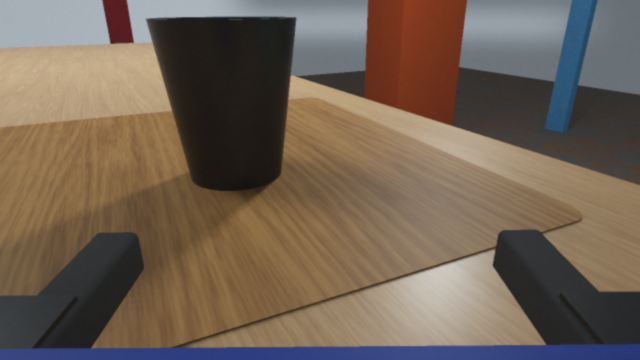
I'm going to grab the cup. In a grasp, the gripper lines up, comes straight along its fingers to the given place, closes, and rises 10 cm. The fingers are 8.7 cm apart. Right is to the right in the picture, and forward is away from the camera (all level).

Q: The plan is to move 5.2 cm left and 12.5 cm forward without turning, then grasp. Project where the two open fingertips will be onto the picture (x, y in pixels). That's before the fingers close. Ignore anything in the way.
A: (139, 122) and (304, 121)

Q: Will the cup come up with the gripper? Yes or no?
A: No
